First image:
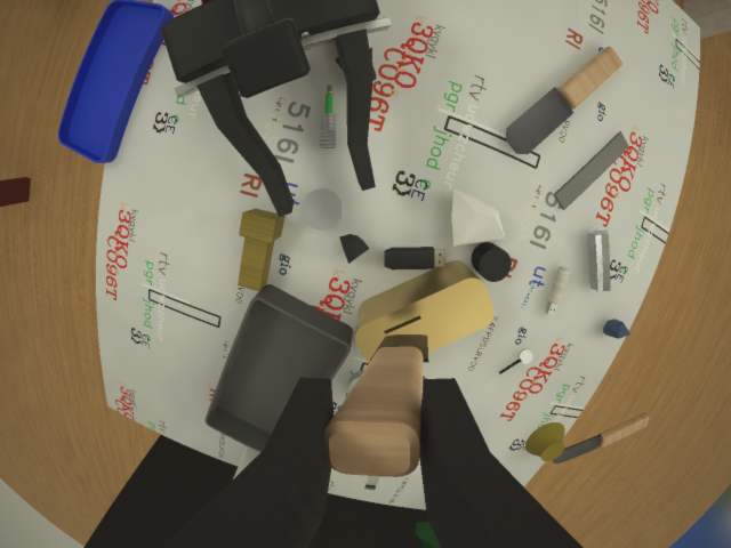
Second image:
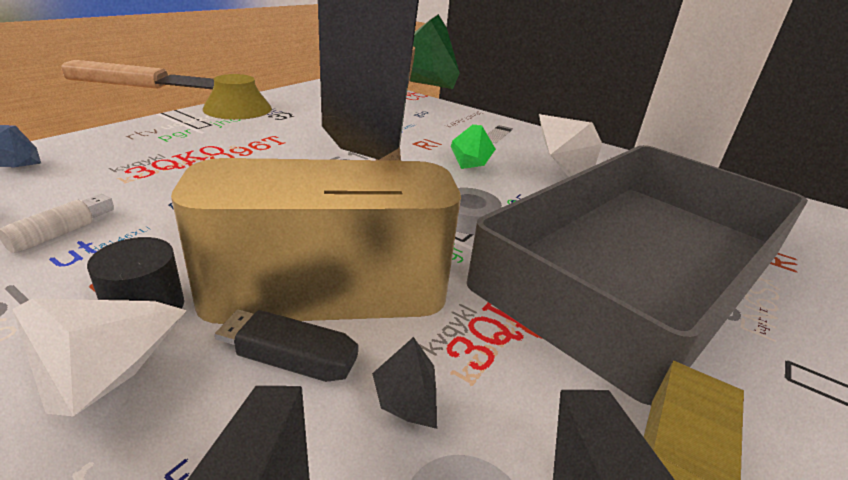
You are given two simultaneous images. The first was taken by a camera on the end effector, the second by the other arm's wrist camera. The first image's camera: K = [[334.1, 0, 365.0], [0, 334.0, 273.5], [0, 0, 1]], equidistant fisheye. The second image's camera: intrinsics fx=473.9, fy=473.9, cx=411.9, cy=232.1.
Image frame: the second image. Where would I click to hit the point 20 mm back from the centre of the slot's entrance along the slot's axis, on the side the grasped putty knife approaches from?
(364, 140)
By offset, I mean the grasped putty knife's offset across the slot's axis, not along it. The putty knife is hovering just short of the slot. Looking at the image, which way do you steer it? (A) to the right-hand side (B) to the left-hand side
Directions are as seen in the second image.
A
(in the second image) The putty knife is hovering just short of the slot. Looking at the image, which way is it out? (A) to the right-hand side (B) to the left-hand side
B
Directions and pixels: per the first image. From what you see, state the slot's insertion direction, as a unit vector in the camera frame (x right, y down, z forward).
[0.03, -0.29, 0.96]
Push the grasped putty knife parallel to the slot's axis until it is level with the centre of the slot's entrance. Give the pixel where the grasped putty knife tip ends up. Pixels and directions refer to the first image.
(405, 325)
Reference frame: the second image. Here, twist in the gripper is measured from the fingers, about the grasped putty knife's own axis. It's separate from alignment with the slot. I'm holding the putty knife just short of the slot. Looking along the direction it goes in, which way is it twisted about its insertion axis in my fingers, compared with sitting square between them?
Counterclockwise
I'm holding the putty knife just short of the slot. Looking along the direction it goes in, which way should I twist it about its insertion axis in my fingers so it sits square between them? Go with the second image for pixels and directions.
Clockwise
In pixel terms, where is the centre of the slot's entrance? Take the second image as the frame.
(363, 192)
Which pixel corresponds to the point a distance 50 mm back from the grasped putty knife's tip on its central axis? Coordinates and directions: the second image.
(366, 14)
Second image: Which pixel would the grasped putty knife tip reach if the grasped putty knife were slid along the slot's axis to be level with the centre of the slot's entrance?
(359, 190)
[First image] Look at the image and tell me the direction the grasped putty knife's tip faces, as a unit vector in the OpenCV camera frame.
[0.17, 0.01, 0.98]
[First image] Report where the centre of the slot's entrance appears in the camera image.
(402, 325)
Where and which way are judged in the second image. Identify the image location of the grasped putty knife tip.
(359, 153)
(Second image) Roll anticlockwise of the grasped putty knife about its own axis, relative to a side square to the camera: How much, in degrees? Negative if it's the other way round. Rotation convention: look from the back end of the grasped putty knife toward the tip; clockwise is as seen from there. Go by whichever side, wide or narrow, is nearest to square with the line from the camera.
-18
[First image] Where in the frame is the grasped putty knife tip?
(407, 335)
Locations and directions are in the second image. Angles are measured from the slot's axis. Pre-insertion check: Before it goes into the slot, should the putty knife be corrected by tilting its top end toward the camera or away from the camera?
Its top end should be tilted 19° away from the camera.
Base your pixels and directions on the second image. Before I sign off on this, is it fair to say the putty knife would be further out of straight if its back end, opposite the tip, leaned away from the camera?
No
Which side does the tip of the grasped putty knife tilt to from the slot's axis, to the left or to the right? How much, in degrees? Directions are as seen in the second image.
left, 1 degree
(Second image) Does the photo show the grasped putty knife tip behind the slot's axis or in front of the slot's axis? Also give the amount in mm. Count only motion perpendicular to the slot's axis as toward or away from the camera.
behind, 1.5 mm
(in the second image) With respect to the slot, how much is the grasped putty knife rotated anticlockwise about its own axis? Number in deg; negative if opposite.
-22
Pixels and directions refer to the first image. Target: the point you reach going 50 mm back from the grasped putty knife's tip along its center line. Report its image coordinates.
(402, 351)
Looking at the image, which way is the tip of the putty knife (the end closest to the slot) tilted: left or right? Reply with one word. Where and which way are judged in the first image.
right
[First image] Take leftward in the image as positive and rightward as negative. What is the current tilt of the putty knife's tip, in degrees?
-5°
